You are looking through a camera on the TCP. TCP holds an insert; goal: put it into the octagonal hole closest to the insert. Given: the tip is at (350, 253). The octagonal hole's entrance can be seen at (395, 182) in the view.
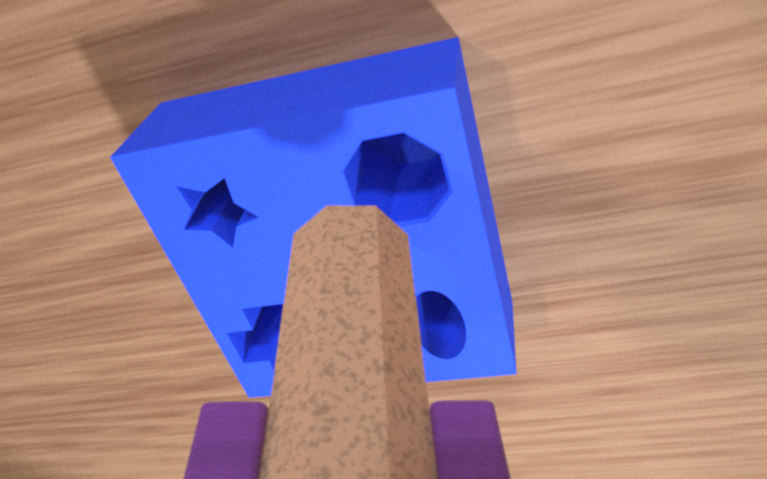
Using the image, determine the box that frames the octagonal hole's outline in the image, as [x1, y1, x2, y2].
[344, 135, 447, 224]

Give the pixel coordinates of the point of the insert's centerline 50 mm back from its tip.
(349, 436)

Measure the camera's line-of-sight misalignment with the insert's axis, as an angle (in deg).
36 degrees

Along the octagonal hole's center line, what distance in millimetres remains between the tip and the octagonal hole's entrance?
34.2 mm

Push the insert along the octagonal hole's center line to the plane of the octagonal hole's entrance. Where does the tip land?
(371, 174)

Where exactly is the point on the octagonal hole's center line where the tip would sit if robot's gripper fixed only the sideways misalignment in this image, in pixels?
(379, 262)

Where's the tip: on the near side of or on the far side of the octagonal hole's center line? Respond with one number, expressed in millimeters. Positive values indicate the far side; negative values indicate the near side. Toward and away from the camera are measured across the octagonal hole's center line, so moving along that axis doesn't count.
-0.6

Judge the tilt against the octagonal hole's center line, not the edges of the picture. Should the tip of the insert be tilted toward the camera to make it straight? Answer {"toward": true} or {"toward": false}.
{"toward": true}

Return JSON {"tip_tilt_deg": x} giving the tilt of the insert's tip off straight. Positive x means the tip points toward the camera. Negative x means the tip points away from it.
{"tip_tilt_deg": -4}

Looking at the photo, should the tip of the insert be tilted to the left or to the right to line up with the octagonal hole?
To the right.

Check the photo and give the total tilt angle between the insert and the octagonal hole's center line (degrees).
9 degrees
